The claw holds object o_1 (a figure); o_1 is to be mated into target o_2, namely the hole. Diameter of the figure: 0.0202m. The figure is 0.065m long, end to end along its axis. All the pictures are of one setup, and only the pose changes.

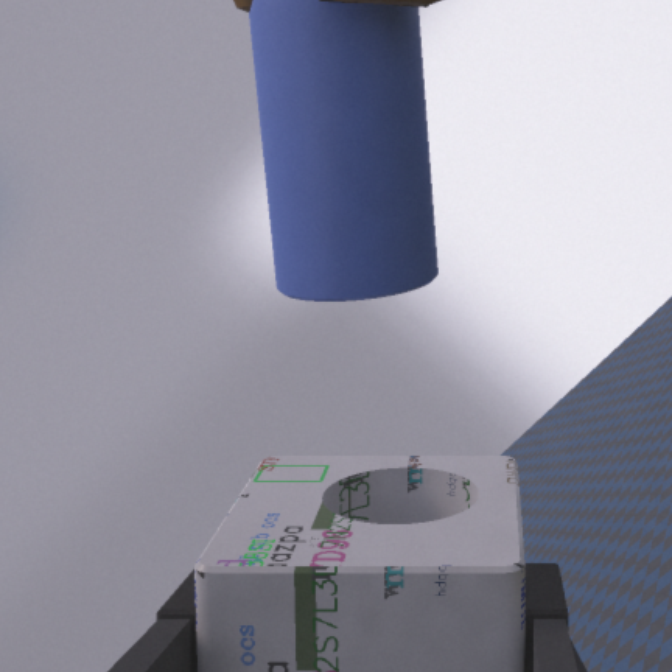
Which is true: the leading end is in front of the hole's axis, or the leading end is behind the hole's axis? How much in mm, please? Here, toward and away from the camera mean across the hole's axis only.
in front, 2.4 mm
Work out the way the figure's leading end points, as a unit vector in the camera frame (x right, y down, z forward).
[0.06, 0.98, 0.17]
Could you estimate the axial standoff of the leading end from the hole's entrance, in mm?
28.5 mm

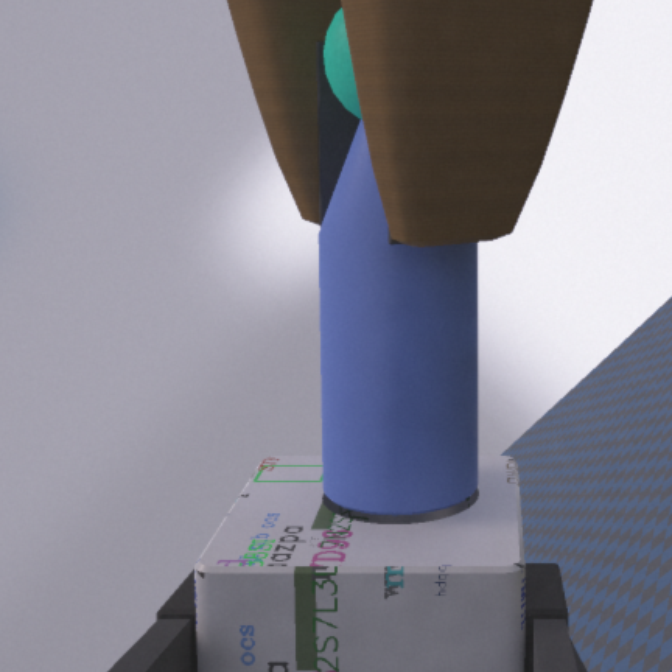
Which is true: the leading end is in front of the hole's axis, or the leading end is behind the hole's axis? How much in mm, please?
0.0 mm
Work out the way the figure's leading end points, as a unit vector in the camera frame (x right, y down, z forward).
[0.00, 0.99, 0.11]
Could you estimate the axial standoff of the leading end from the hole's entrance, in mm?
0.9 mm

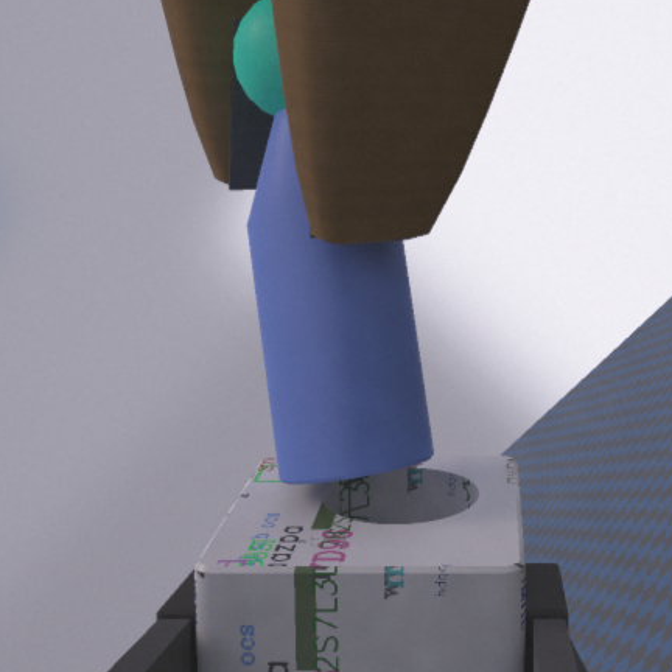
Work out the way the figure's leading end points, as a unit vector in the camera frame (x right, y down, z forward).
[0.15, 0.98, -0.11]
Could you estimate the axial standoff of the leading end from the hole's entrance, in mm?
3.5 mm

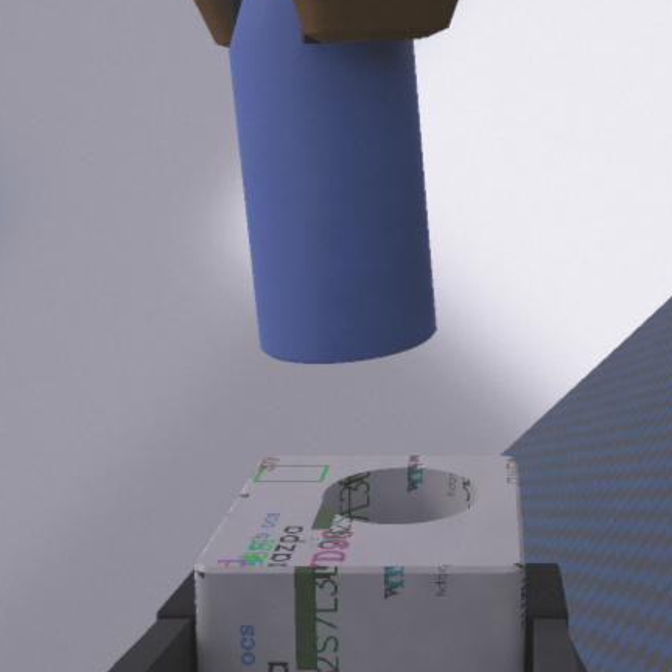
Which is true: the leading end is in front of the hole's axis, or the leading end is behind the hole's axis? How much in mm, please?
in front, 13.9 mm
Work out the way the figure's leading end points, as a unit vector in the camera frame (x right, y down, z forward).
[0.07, 0.99, 0.16]
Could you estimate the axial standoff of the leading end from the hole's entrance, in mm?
23.8 mm

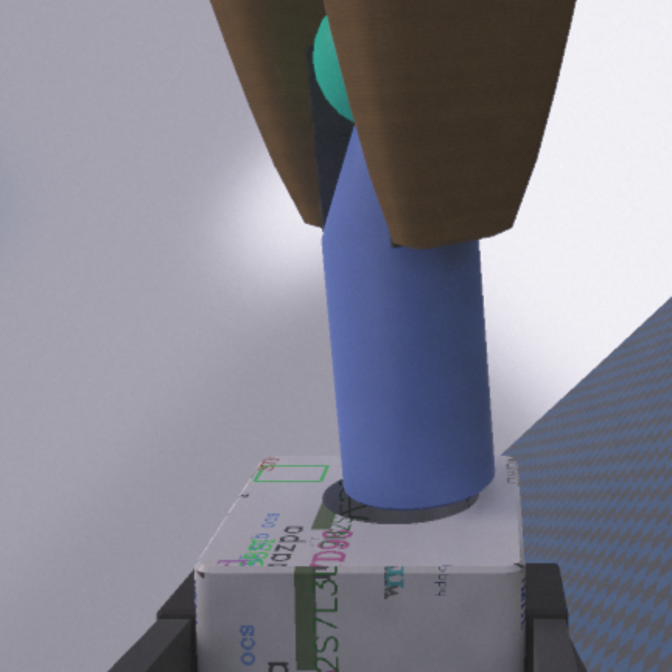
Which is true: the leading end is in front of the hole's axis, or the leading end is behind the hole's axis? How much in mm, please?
behind, 2.5 mm
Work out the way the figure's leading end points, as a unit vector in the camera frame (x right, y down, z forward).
[0.07, 0.99, 0.15]
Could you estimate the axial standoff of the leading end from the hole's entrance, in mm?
0.9 mm

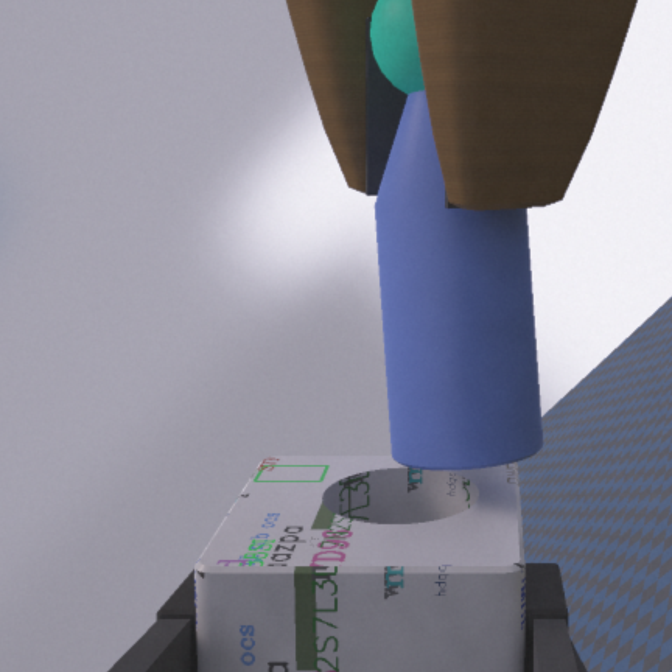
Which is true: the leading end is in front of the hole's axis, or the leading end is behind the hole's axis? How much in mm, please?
behind, 2.3 mm
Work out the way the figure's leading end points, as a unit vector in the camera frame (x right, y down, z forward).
[0.07, 1.00, 0.01]
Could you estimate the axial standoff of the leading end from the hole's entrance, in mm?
4.7 mm

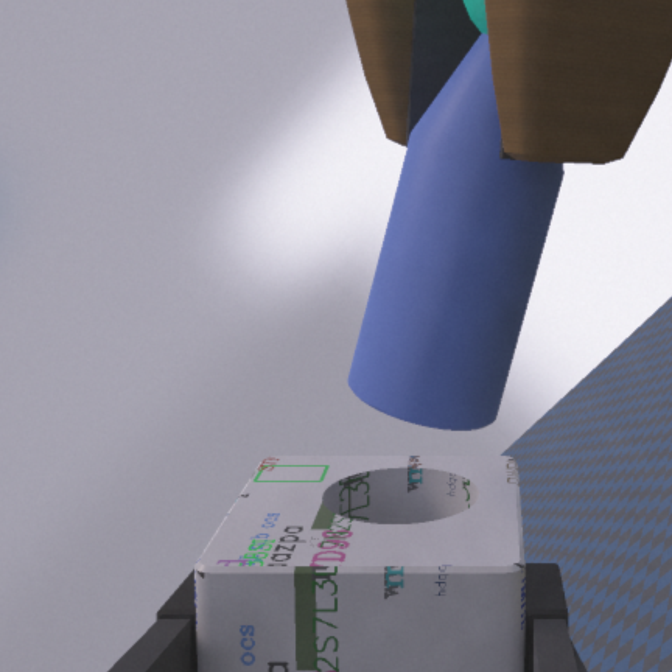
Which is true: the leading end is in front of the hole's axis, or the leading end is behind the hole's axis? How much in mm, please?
behind, 1.6 mm
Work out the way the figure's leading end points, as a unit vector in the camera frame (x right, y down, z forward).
[-0.26, 0.96, 0.14]
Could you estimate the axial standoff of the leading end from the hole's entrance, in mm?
12.1 mm

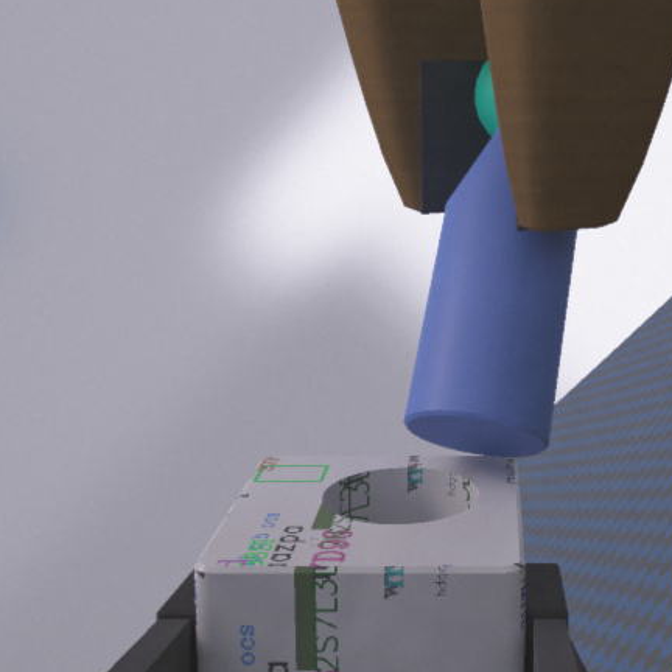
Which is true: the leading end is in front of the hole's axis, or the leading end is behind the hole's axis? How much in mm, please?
behind, 6.5 mm
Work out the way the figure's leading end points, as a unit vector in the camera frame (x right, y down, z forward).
[-0.15, 0.89, -0.43]
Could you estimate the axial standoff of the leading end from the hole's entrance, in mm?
5.4 mm
